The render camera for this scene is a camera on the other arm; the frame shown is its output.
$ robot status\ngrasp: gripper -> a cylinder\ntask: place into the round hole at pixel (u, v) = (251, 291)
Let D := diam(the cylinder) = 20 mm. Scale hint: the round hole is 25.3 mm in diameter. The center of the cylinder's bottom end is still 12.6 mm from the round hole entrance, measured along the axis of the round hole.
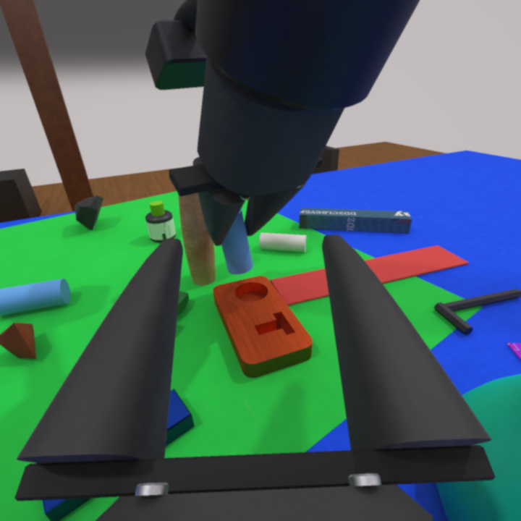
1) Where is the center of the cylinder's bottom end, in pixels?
(240, 267)
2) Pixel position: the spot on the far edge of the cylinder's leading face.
(240, 260)
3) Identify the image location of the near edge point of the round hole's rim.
(252, 301)
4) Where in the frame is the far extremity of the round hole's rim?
(250, 282)
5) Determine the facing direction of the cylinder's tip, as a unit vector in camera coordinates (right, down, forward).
[0.16, 0.85, 0.51]
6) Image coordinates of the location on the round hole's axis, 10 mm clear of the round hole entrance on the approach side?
(250, 280)
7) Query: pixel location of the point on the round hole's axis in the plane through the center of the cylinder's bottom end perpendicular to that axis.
(250, 277)
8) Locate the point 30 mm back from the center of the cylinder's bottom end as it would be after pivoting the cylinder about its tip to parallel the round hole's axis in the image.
(237, 231)
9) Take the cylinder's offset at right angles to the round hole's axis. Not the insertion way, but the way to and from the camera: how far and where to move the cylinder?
15.4 mm closer to the camera
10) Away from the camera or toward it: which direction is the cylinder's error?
Away from the camera.
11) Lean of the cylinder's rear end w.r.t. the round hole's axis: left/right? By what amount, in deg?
Left, 8°
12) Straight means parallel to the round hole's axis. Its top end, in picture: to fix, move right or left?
right
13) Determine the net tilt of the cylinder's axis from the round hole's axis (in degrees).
8°
